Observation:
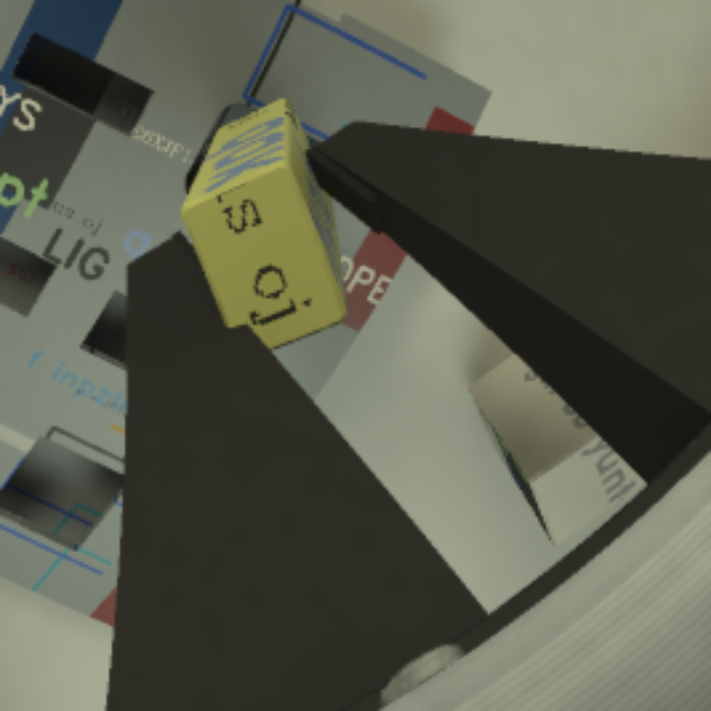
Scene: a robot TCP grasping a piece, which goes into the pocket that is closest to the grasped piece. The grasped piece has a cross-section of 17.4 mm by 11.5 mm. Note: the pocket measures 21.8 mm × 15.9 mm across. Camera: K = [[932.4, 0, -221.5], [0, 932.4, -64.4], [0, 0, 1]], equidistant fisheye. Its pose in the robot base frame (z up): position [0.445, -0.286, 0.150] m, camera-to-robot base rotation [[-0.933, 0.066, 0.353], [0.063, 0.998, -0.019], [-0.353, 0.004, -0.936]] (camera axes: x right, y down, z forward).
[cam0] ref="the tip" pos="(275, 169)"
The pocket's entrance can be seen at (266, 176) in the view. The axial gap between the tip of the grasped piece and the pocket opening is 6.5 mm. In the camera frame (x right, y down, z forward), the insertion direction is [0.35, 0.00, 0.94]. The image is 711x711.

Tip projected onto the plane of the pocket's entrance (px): (268, 158)

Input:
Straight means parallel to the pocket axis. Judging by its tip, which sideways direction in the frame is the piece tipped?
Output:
Right

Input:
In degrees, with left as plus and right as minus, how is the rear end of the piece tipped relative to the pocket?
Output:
+10°
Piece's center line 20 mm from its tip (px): (271, 205)

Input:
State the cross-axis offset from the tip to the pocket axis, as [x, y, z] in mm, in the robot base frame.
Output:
[0.2, 2.7, 0.0]

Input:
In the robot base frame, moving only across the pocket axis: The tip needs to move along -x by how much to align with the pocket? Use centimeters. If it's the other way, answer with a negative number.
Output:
-0.02

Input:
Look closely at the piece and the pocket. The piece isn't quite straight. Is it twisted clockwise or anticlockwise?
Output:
clockwise
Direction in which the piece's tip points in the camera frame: [0.52, 0.03, 0.86]

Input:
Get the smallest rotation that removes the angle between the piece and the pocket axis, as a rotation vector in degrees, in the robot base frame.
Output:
[-2, -10, 0]

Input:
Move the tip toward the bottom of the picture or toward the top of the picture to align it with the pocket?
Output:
Down

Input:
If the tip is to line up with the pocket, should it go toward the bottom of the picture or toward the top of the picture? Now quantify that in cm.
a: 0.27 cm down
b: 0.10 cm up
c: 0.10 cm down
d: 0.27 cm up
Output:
a

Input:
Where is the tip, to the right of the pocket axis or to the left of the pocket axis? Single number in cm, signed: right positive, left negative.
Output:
0.00

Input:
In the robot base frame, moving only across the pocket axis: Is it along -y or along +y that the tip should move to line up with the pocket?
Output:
+y
